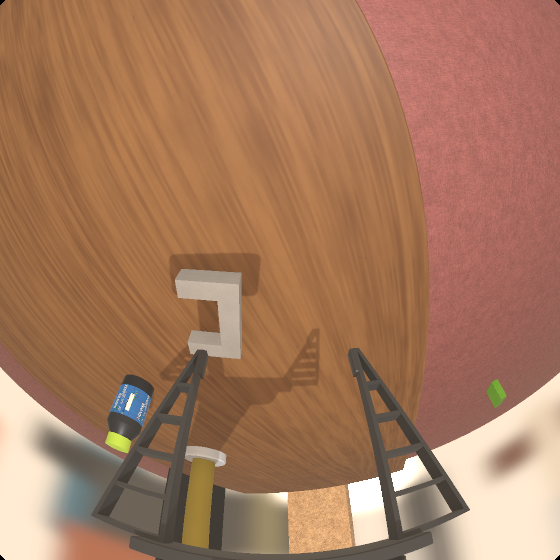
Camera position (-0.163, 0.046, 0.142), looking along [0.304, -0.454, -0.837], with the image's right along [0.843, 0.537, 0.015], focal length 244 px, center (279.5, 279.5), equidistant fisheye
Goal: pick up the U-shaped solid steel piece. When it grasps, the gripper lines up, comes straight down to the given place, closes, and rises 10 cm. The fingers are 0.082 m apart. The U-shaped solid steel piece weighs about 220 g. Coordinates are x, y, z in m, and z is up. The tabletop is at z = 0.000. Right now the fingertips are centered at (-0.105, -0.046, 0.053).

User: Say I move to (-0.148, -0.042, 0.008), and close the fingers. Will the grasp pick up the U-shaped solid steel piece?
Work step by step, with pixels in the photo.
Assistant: Open fingertips: (168, 273) and (287, 272)
Their height above the table: 0.008 m
Way in: clear.
The fingers overlap it by 0.007 m from their tips.
They only catch its edge, so the first finger pushes it aside.
Answer: No.
